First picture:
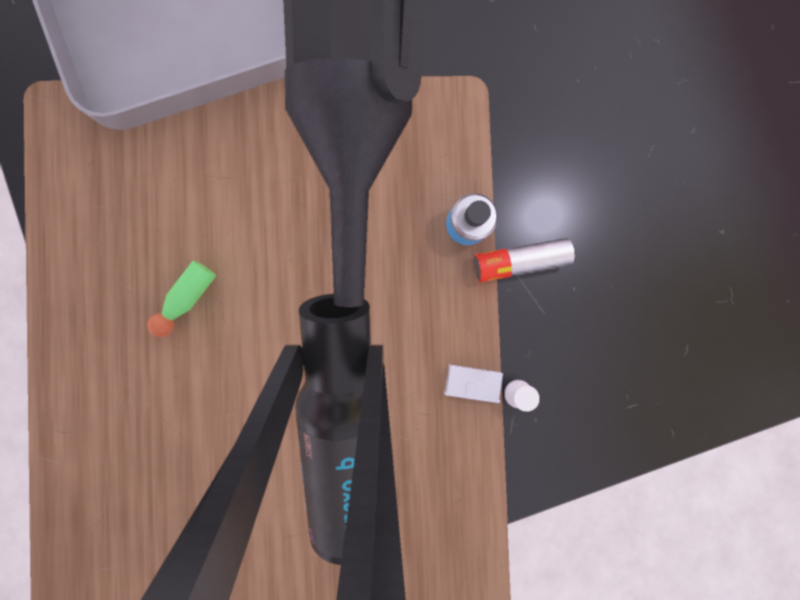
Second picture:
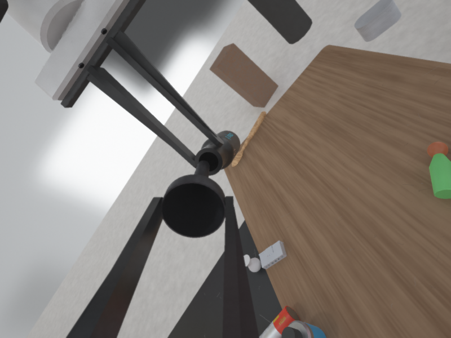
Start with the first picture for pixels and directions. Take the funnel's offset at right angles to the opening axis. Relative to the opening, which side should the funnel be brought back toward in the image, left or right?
Left

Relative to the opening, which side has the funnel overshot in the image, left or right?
Right

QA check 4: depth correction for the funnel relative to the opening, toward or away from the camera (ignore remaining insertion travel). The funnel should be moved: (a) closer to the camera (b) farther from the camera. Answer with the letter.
b

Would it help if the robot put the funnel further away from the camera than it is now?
Yes

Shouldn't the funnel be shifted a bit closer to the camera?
No

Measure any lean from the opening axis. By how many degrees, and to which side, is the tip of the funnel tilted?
3° to the left

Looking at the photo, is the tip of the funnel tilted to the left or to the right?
To the left.

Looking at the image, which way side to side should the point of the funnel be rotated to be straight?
Right

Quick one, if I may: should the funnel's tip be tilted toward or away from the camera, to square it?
Away

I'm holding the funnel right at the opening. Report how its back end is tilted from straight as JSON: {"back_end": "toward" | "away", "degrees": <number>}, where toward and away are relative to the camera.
{"back_end": "away", "degrees": 12}

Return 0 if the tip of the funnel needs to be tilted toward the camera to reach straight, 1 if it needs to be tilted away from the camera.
1
